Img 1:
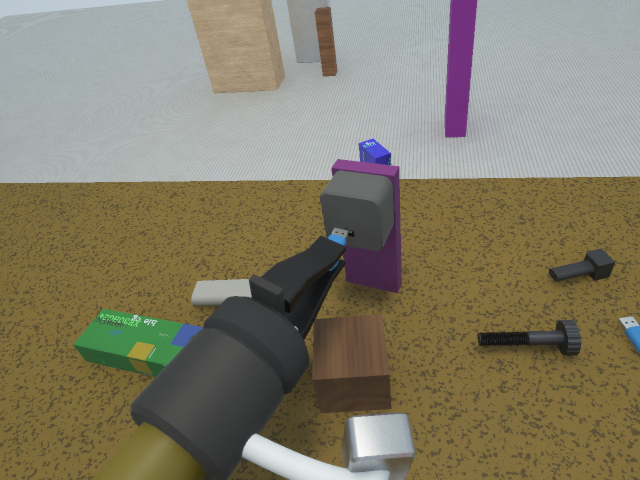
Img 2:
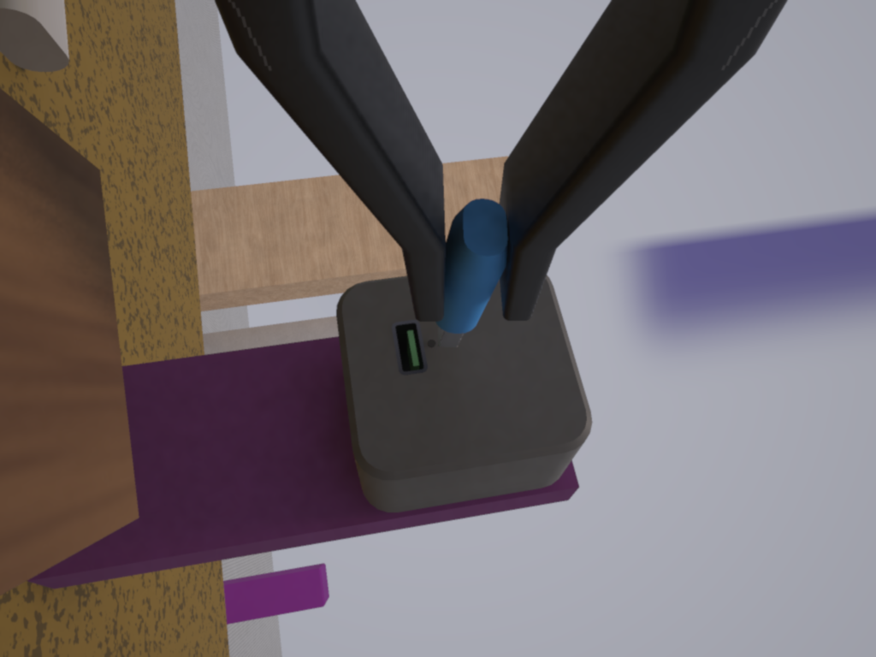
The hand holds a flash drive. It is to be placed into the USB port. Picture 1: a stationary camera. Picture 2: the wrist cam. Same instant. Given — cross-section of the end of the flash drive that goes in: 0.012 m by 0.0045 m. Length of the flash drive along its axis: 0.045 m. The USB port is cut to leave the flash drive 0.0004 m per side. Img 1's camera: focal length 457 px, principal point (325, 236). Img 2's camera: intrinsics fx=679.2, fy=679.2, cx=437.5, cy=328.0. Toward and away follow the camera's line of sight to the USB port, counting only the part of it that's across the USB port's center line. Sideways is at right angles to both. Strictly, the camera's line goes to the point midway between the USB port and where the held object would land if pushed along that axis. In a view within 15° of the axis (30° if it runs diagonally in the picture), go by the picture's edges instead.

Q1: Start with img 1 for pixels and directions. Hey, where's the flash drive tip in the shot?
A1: (341, 231)
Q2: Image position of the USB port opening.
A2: (346, 232)
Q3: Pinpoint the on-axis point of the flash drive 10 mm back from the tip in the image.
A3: (338, 238)
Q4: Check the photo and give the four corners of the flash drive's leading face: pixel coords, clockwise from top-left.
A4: (334, 227), (348, 230), (348, 234), (334, 231)
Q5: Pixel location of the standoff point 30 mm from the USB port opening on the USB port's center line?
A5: (333, 256)
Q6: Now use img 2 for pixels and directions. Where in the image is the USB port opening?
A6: (409, 346)
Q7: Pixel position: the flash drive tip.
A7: (447, 323)
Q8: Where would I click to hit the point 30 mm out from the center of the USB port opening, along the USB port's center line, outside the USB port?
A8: (409, 280)
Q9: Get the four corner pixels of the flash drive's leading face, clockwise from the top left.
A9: (437, 299), (456, 300), (457, 347), (437, 347)
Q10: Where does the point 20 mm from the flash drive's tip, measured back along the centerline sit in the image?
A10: (461, 287)
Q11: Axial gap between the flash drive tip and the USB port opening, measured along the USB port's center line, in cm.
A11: 0.86 cm
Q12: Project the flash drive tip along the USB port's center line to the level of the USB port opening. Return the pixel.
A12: (445, 340)
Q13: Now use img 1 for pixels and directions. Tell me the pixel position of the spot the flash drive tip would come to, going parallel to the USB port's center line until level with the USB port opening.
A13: (345, 224)
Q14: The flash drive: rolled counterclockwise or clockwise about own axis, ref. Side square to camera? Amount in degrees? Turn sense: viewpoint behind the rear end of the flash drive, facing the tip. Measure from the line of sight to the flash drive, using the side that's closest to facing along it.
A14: 14° counterclockwise
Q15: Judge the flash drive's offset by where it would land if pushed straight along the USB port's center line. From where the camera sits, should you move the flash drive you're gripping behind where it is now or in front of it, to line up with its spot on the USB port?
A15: Behind
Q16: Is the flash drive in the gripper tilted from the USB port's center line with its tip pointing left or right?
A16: Left
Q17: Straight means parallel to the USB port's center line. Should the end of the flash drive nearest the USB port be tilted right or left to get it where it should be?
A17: right
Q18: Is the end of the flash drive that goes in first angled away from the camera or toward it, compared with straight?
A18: away
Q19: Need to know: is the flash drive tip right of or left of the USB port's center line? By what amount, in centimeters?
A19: 0.46 cm left
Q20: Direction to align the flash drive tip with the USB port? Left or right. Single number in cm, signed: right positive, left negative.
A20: 0.46
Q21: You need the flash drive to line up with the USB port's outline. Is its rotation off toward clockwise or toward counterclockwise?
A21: It's off toward clockwise.
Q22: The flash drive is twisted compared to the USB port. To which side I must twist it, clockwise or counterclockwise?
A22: Counterclockwise
